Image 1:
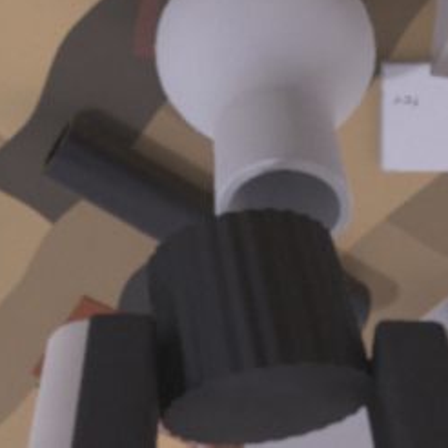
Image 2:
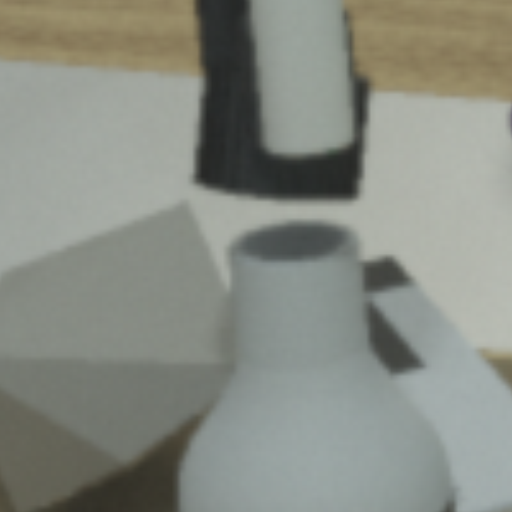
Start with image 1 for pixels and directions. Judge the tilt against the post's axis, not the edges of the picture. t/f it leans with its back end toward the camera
false
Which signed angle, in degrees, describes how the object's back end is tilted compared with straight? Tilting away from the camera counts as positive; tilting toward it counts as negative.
+13°
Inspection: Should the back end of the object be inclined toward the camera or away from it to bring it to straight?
The back end should be inclined 13° toward the camera.
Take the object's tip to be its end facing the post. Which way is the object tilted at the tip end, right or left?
Left
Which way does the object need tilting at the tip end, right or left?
Right
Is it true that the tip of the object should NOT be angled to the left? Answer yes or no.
yes
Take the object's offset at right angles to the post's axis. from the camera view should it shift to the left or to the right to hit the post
to the right
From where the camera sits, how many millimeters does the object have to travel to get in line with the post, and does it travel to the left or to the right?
7.7 mm, to the right
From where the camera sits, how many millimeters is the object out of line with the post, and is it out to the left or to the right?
7.7 mm, to the left
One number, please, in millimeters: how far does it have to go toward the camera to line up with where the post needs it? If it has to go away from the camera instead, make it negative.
-4.4 mm
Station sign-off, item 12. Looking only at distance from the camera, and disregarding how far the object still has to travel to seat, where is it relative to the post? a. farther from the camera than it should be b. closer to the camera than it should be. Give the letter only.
b
